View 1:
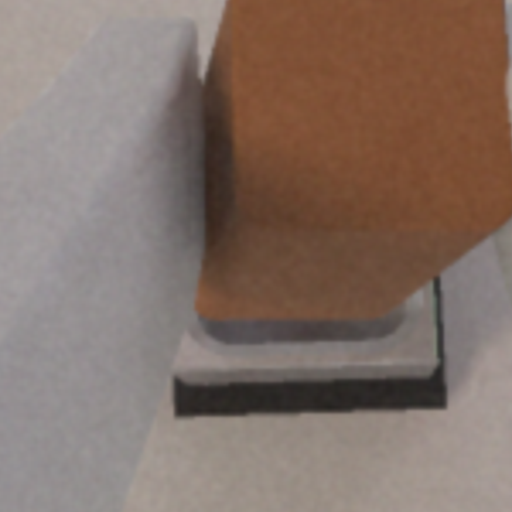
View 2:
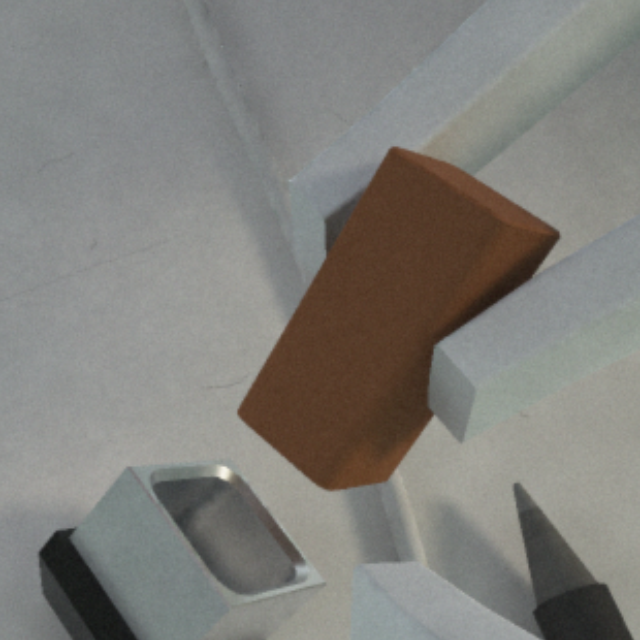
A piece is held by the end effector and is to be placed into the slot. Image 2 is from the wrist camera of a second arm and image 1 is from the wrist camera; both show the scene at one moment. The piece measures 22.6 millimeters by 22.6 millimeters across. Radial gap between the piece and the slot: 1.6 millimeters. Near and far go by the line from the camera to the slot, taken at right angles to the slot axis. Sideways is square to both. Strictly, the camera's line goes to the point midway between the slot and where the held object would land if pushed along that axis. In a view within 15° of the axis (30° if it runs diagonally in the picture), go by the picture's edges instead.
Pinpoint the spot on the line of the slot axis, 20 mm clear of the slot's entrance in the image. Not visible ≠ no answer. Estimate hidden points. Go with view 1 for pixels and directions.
(293, 201)
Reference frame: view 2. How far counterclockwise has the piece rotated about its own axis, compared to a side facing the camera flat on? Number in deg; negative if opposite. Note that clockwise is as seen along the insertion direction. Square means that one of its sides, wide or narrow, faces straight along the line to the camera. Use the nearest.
-24
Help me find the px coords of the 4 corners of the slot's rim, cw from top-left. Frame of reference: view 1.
(193, 134), (401, 126), (411, 337), (194, 344)
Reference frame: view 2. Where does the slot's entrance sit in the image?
(231, 526)
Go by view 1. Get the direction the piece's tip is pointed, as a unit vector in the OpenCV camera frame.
[-0.15, 0.32, 0.93]
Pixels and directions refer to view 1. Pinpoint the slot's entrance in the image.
(299, 233)
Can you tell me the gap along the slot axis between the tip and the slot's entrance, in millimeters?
21.0 mm
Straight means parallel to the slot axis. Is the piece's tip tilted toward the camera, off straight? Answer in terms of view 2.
Yes.
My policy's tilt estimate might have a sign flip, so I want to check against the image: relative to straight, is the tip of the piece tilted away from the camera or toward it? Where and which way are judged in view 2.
The tip is tilted toward the camera.
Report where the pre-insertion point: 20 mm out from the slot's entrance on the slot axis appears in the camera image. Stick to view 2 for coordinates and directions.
(303, 451)
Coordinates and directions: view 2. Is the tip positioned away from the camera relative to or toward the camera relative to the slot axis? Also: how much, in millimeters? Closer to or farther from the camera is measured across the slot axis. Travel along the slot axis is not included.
away, 1.5 mm
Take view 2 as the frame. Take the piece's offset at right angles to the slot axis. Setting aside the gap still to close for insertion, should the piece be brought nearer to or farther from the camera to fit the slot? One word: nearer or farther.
nearer
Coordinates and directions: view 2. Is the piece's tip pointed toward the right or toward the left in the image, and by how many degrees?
Toward the right, 11°
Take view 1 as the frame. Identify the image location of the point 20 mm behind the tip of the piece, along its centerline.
(321, 169)
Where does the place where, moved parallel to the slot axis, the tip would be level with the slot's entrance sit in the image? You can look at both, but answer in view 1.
(299, 246)
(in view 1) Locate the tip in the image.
(291, 214)
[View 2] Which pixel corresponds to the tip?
(312, 447)
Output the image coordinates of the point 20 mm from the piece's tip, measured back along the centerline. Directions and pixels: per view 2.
(377, 346)
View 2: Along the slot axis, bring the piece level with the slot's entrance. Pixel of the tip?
(236, 526)
